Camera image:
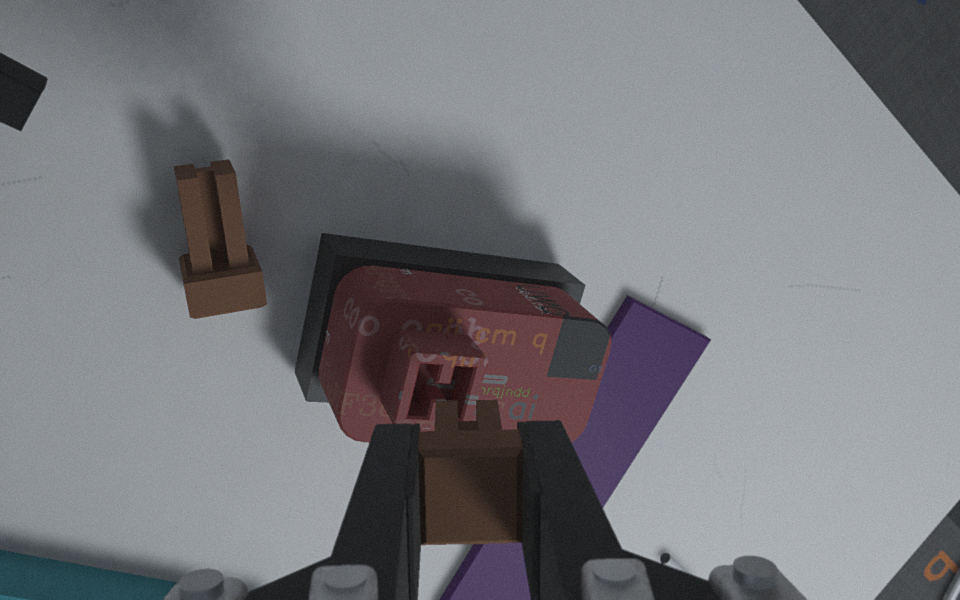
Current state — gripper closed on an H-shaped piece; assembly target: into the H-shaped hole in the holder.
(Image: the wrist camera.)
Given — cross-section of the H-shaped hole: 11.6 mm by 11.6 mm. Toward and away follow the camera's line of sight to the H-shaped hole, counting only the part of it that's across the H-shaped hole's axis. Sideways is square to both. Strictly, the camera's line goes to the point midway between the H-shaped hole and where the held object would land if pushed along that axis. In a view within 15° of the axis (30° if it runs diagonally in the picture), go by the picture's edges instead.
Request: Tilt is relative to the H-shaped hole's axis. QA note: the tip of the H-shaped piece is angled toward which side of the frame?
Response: Right
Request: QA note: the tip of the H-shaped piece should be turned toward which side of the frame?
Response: Left
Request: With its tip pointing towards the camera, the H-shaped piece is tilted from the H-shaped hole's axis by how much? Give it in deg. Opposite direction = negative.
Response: -18.7
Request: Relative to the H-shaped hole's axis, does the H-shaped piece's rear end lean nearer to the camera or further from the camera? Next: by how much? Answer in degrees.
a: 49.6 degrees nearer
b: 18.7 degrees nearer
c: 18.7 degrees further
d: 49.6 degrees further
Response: b
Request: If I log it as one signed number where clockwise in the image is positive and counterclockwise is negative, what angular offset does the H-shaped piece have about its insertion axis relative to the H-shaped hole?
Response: -13.3°
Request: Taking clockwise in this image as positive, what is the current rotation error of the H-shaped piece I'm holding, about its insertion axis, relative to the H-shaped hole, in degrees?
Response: -13.3°
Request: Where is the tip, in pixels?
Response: (466, 429)
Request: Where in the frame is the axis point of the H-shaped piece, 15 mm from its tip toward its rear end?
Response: (468, 461)
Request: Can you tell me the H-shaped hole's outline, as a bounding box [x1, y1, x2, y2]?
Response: [408, 364, 474, 419]
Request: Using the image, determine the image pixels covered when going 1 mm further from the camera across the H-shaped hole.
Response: 4.2
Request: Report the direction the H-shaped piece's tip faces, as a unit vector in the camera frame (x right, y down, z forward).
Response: [-0.03, -0.22, 0.97]
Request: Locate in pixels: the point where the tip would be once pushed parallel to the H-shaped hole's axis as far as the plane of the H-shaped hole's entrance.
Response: (441, 392)
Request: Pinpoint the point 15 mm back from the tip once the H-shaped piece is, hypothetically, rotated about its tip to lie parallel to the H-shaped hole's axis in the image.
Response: (497, 473)
